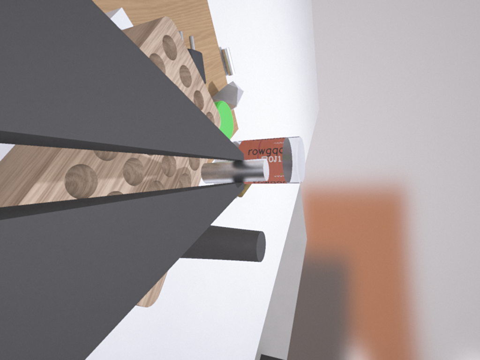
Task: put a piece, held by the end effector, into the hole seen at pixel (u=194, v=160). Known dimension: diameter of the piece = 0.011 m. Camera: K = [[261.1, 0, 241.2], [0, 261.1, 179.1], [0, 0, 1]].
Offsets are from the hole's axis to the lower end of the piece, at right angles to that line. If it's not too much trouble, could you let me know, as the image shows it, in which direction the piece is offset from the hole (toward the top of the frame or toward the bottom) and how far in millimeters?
Toward the bottom of the frame, 7.2 mm
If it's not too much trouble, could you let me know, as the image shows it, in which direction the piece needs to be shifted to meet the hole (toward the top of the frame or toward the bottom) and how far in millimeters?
Toward the top of the frame, 7.2 mm
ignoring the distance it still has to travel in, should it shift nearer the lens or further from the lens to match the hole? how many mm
further from the lens, 2.6 mm
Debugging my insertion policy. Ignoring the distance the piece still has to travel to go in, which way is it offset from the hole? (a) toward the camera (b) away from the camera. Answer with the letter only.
a
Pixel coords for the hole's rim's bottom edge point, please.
(195, 170)
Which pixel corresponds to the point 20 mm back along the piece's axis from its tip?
(240, 171)
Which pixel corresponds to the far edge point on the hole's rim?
(199, 160)
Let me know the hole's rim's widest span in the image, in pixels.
20
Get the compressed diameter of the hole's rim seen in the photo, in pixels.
11
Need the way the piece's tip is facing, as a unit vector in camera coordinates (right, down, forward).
[-0.94, 0.05, 0.34]
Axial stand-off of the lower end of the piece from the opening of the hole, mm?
8.4 mm
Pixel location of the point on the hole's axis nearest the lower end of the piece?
(207, 159)
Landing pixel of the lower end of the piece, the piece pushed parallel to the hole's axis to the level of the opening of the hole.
(192, 173)
